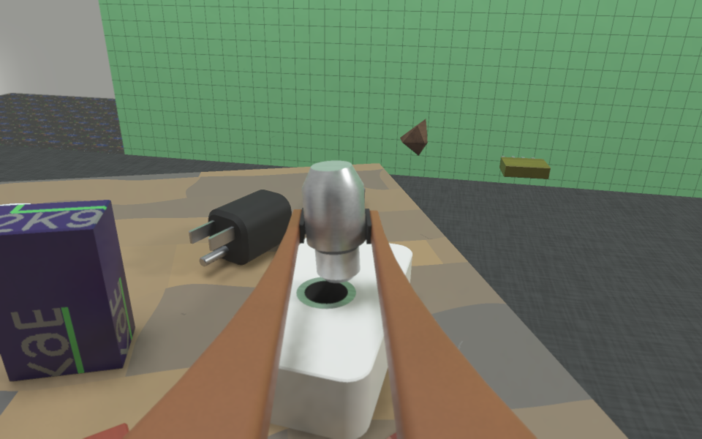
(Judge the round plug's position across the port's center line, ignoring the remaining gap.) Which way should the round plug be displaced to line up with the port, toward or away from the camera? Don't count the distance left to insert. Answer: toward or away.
away

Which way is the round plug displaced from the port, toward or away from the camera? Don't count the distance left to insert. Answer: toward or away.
toward

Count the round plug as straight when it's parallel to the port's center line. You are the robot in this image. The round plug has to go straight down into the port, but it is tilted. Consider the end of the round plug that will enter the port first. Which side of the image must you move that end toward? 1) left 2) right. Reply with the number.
1

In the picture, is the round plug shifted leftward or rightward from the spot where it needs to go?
It's shifted rightward.

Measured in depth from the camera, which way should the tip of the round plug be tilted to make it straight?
Away from the camera

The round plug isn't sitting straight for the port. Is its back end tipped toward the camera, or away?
Away
